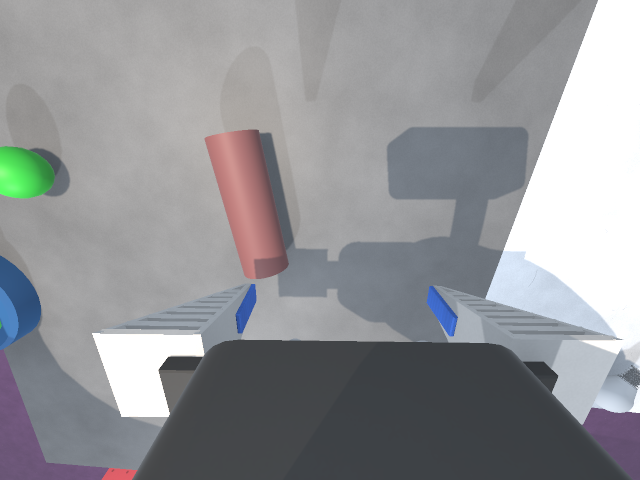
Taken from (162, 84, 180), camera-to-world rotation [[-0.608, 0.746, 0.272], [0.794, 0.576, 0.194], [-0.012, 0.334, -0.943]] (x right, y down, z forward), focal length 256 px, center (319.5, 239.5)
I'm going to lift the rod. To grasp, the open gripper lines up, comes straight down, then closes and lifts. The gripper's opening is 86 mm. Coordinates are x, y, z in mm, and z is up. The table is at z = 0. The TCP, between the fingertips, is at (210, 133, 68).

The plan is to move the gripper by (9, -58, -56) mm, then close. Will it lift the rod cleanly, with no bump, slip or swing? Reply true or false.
true

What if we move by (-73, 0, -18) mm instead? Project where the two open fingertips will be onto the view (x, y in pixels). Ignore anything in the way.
(345, 170) and (522, 171)

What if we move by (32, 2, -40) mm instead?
(247, 294) and (373, 296)

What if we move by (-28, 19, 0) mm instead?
(320, 273) and (497, 275)

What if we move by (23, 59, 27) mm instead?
(320, 422) and (503, 425)

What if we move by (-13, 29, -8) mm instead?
(318, 296) and (478, 297)

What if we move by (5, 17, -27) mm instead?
(285, 290) and (424, 292)

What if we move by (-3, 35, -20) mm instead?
(315, 302) and (459, 304)
